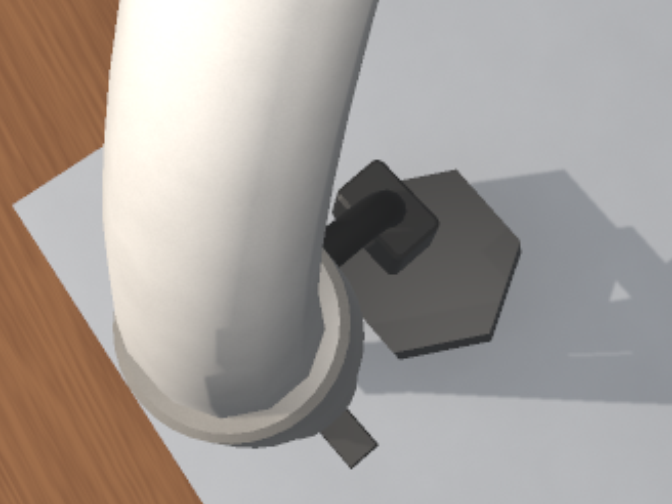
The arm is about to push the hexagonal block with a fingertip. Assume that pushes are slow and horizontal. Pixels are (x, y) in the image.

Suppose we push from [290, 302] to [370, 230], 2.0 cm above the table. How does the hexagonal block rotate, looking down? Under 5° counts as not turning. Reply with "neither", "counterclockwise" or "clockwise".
clockwise
